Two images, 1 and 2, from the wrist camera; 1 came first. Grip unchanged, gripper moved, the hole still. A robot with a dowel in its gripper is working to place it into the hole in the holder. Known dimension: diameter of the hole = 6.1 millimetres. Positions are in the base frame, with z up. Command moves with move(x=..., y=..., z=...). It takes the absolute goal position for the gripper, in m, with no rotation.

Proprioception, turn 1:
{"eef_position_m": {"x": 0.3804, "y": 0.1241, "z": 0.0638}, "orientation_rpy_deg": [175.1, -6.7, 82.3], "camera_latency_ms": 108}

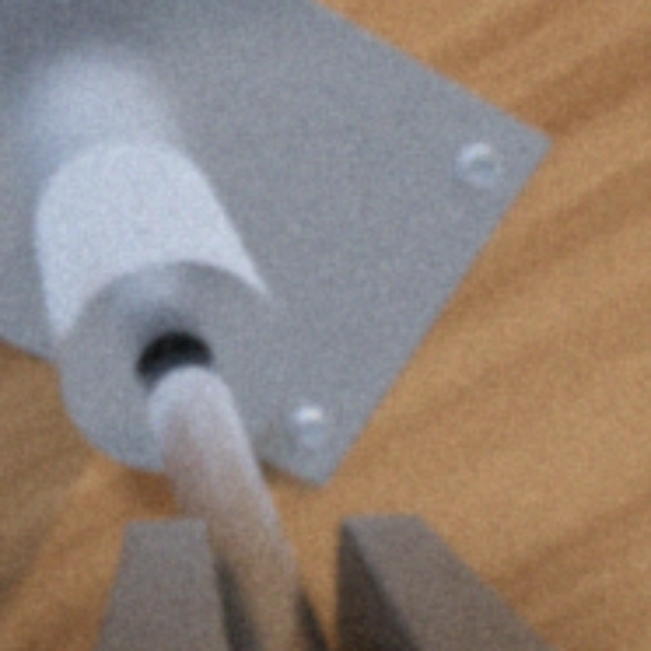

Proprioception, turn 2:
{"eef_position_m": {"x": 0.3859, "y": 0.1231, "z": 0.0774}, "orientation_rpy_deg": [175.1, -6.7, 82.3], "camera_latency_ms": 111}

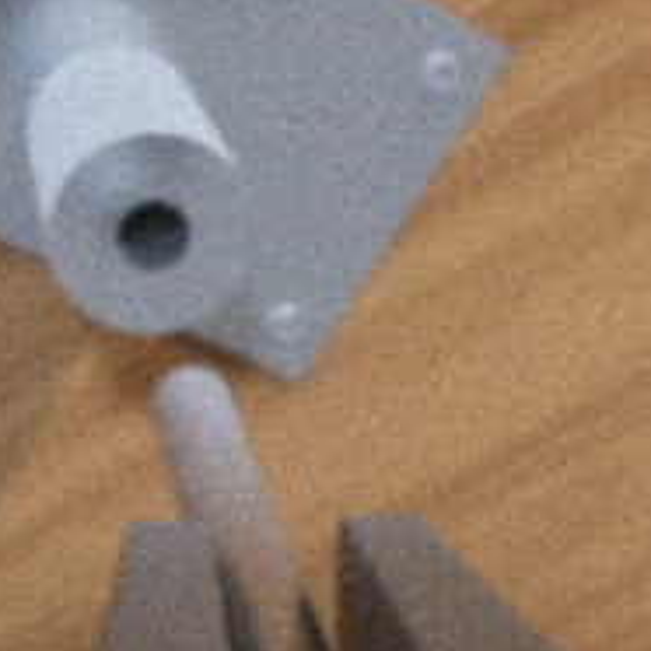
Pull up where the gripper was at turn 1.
{"x": 0.3804, "y": 0.1241, "z": 0.0638}
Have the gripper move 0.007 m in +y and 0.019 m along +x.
move(x=0.4049, y=0.1301, z=0.0774)
